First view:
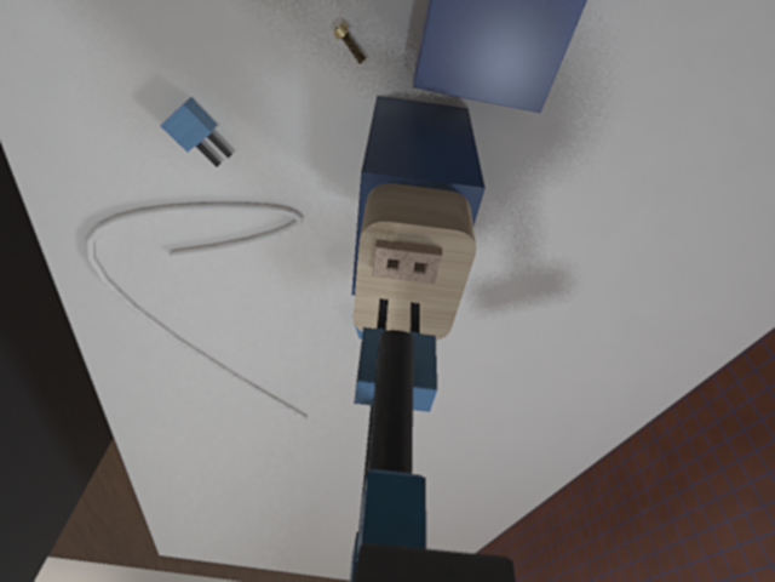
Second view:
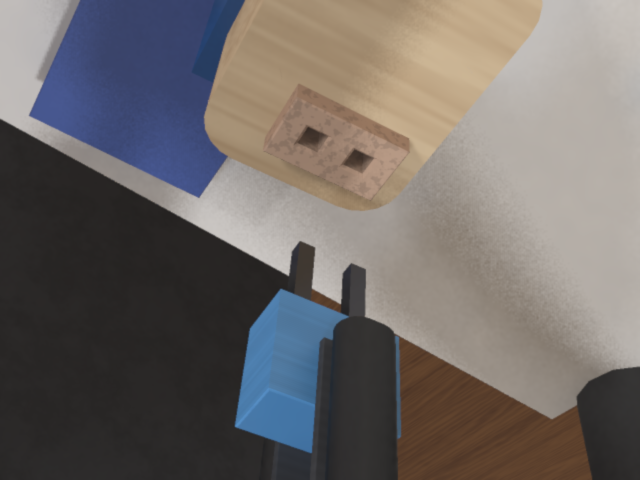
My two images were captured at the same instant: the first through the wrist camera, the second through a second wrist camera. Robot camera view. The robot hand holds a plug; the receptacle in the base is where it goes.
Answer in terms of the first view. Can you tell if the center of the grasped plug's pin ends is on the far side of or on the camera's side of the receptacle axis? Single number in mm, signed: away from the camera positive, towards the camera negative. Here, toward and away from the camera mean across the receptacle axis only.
-5.6

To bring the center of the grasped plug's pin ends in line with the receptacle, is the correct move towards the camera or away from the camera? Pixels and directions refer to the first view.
away

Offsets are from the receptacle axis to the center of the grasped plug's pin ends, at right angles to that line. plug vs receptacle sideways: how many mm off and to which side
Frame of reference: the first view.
2.2 mm, left

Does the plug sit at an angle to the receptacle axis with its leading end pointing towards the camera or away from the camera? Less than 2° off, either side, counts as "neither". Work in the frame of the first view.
neither
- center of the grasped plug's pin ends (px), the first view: (399, 303)
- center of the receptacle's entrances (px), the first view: (406, 266)
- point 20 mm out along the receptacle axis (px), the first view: (405, 298)
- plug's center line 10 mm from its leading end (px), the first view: (398, 323)
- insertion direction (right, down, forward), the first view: [0.06, -0.69, 0.73]
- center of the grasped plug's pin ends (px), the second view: (329, 260)
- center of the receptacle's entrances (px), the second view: (335, 152)
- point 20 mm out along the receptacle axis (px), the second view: (331, 210)
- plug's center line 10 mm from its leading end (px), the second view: (326, 296)
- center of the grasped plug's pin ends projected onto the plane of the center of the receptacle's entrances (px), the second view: (335, 173)
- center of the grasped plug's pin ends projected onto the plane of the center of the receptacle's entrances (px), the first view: (401, 256)
